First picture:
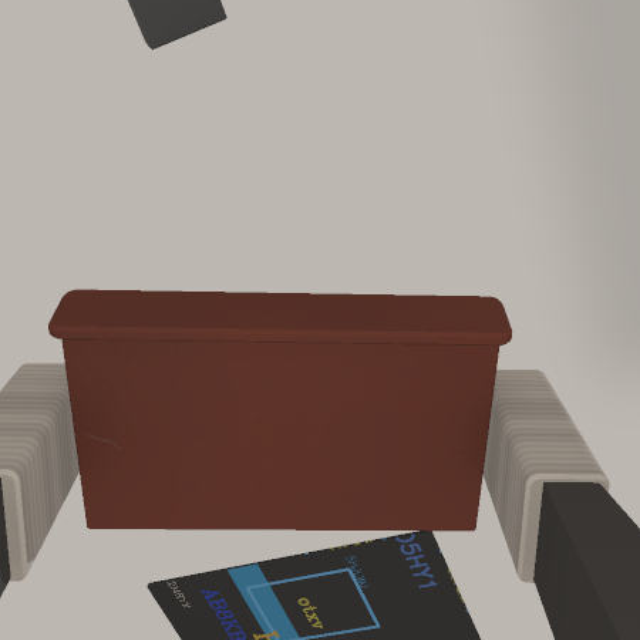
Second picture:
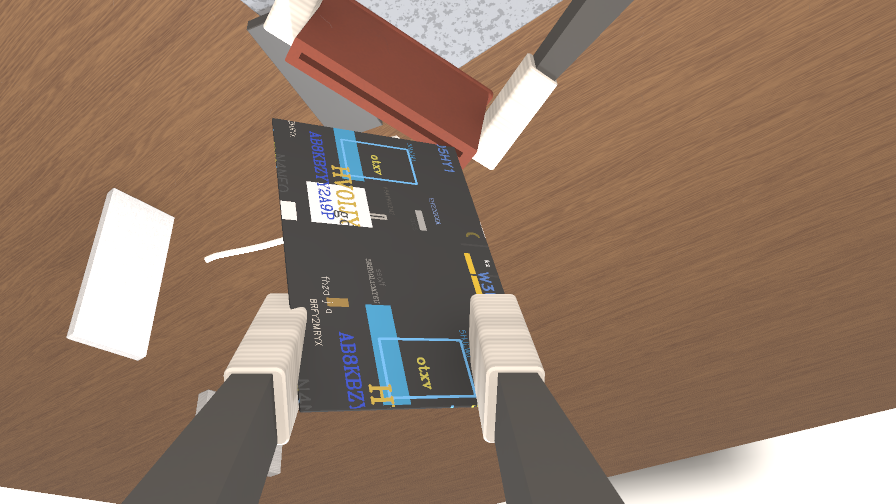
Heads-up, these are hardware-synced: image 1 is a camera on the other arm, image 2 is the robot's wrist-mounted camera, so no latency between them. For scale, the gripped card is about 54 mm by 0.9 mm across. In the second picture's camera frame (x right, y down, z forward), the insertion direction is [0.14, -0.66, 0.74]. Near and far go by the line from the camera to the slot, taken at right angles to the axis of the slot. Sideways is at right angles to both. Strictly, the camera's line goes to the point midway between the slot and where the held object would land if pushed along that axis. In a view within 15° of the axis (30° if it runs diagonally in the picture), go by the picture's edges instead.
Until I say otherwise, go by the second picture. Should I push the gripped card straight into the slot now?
Not yet. Tilt the gripped card's back end 23 degrees to the left, pivoting on its tip. Turn it 10 degrees clockwise, as seen from its back end. Shift the gripped card 0.8 mm to the right and 2.4 mm nearer to the camera. Then guide it straight in.

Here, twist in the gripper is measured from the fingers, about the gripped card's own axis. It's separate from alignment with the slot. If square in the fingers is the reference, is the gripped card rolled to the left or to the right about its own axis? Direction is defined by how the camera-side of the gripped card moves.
Right

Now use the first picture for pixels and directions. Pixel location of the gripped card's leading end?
(281, 558)

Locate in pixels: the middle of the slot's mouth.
(284, 511)

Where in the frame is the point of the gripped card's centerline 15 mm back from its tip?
(315, 618)

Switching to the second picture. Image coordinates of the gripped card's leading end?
(368, 134)

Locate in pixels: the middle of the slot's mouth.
(383, 107)

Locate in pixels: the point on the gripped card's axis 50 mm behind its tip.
(400, 271)

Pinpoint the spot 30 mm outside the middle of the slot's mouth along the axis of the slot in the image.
(359, 162)

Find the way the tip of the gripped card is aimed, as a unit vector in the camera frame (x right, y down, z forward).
[-0.22, -0.77, 0.60]

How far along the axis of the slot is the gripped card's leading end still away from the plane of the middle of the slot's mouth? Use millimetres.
12.7 mm

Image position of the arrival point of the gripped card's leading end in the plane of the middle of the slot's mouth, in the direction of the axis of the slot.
(378, 112)

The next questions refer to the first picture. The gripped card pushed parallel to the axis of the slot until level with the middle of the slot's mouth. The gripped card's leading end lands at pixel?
(281, 501)

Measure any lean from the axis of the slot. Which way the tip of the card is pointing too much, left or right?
It points too much to the left.

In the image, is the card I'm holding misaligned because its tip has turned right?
No
